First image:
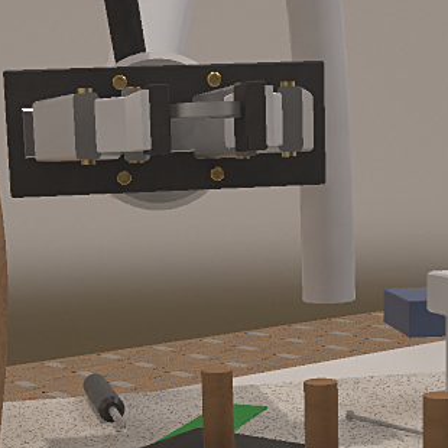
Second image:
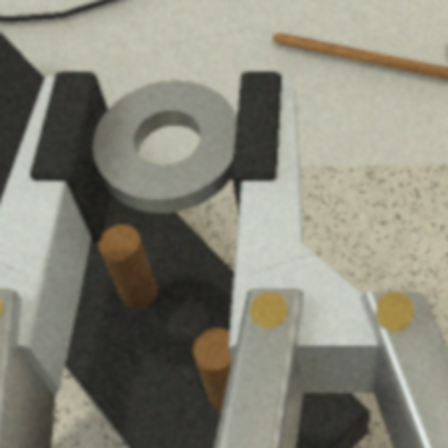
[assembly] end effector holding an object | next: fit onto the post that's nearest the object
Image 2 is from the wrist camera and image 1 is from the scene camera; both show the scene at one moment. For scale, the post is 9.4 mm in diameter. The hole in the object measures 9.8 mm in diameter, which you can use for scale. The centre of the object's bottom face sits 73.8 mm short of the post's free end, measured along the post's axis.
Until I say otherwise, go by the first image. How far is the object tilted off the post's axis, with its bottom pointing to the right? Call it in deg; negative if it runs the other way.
0

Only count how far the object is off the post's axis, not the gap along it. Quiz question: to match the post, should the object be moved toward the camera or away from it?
Away from it

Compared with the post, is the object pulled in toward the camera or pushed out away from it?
Pulled in
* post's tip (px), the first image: (216, 369)
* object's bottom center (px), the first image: (203, 118)
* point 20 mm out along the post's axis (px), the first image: (214, 303)
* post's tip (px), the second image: (215, 348)
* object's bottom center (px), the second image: (171, 152)
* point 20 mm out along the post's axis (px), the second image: (204, 309)
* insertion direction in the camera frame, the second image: [0.00, 0.62, 0.79]
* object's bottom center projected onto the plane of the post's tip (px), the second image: (222, 345)
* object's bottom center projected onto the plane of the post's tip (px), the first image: (212, 370)
